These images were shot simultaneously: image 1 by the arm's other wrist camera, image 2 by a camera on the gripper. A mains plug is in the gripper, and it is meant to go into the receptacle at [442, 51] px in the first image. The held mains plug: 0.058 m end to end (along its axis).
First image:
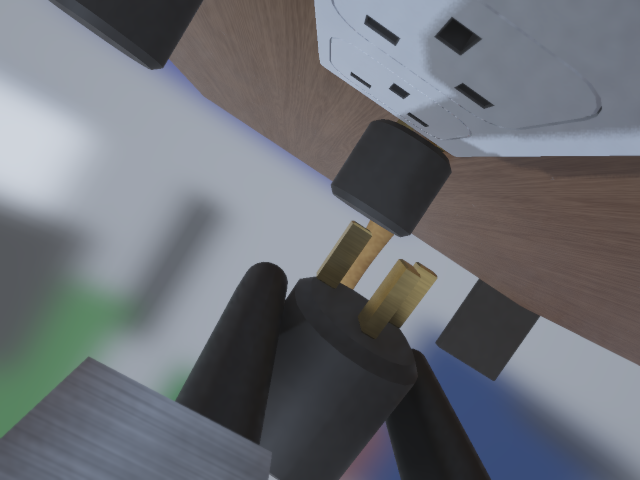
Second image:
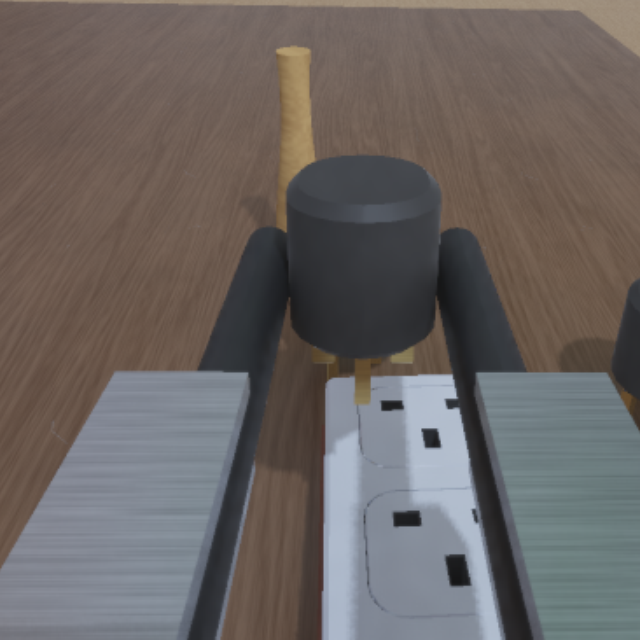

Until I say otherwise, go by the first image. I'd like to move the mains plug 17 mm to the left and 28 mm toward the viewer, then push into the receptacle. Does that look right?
Not yet. Turn the mains plug 3° anticlockwise, as seen from its tail end. Then make that move, and push it straight in.
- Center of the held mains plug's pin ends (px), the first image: (403,257)
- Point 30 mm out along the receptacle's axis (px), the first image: (344,198)
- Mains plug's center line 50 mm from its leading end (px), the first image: (297,404)
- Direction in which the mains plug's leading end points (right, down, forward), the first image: [0.54, -0.82, -0.19]
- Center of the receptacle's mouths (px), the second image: (452,545)
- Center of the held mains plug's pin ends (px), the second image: (362,379)
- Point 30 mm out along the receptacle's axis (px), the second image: (459,453)
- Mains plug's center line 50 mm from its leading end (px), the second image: (363,206)
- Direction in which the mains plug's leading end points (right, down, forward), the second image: [-0.01, 0.93, 0.38]
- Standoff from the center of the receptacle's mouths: 36 mm
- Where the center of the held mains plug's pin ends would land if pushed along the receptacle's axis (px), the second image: (361,482)
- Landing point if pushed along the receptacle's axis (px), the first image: (492,134)
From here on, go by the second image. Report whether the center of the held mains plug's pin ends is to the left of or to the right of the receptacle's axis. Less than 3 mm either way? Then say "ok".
Left
